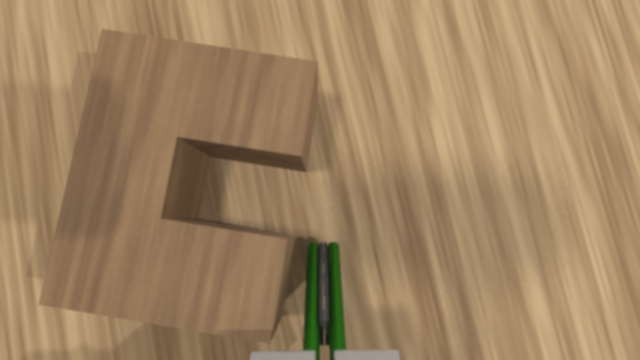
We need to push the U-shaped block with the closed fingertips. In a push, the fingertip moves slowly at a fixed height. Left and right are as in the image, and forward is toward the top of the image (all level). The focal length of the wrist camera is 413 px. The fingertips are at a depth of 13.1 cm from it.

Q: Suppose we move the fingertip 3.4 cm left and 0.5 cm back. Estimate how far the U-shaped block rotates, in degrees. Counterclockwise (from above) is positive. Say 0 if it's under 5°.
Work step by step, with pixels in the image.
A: The push goes from (323, 253) to (216, 268).
In the image, it goes mostly left.
The center of mass is at (192, 184). Projected to the push's height, it's at (199, 186).
The push's line passes below the center of mass.
Pushing left, below the center of mass, turns it clockwise.
Answer: -27
